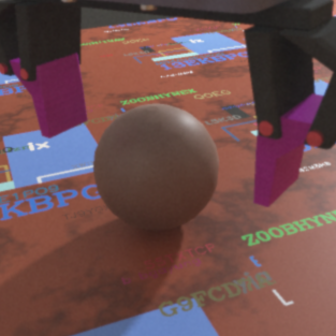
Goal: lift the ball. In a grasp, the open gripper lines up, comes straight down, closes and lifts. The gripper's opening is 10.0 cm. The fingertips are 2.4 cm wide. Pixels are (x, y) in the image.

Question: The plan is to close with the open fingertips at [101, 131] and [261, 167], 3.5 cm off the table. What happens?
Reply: It's held firmly, and lifts cleanly.
